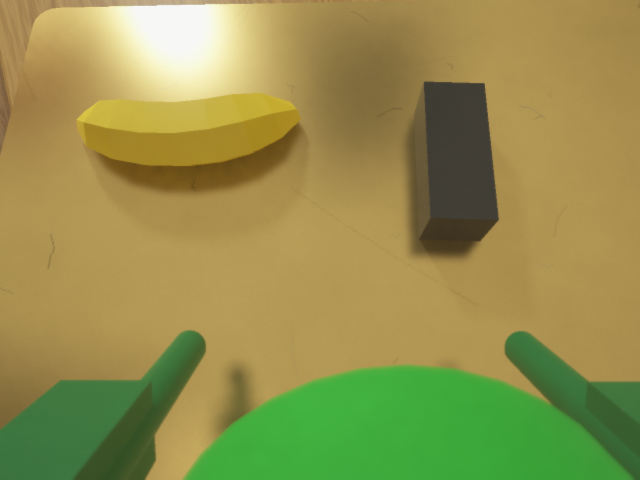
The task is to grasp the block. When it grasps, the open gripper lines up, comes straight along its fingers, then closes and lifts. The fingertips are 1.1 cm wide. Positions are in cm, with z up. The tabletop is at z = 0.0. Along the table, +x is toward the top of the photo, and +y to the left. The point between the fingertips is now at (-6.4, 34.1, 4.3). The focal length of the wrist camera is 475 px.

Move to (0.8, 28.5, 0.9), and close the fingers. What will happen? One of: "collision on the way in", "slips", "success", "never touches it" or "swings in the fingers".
success

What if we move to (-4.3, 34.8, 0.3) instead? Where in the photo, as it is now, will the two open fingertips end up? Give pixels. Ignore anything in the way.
(216, 306) and (444, 307)

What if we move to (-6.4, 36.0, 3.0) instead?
(158, 352) and (432, 353)
